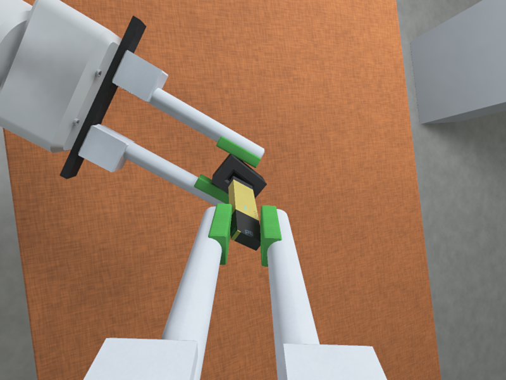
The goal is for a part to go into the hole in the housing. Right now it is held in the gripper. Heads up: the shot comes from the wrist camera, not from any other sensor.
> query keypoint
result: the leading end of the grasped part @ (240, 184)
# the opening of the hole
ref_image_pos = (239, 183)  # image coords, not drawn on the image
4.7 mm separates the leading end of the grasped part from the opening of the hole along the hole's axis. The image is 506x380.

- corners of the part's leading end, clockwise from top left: (233, 175), (252, 186), (247, 193), (228, 183)
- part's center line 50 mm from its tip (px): (245, 228)
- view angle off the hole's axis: 14.0°
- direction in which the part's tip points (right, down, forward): [-0.09, -0.46, 0.88]
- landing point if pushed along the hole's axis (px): (239, 182)
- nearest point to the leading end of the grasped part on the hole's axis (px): (240, 184)
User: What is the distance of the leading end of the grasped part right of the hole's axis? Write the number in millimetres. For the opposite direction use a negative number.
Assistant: 0.1
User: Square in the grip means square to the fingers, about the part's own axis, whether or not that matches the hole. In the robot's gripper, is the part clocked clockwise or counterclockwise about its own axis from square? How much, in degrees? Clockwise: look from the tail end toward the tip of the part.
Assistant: clockwise, 30.4°
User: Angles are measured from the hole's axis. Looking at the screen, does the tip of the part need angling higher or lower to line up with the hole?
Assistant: Lower
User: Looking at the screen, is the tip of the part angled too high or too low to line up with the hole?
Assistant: Too high
